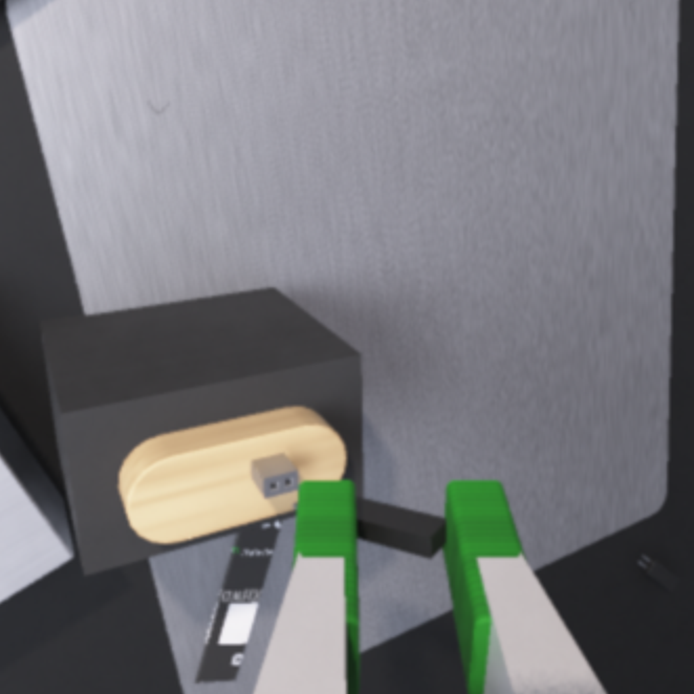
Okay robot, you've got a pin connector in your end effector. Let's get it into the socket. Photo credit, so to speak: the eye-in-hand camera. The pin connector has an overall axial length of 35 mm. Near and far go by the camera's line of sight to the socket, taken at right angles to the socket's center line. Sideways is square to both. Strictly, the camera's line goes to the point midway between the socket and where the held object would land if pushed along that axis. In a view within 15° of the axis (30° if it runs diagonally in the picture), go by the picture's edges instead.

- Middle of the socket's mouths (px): [281, 484]
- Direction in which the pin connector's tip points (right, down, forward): [-0.81, -0.03, 0.59]
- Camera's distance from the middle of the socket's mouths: 18.5 cm
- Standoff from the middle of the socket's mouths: 11.4 mm
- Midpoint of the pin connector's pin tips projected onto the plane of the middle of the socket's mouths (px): [281, 477]
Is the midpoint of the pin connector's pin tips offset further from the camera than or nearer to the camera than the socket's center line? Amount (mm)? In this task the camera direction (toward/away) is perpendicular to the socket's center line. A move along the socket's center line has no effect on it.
1.7 mm nearer
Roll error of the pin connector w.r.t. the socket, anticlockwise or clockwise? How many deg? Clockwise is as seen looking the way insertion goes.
Can't tell exactly from this view: somewhere between 21.0° clockwise and 10.0° anticlockwise. I'd look again from closer, or from another side.
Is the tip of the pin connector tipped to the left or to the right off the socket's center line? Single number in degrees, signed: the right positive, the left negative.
-29.9
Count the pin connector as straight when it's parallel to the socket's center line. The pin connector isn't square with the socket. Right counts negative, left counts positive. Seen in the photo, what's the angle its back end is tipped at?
-29.9°
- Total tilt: 30.9°
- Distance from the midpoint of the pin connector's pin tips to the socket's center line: 2.0 mm
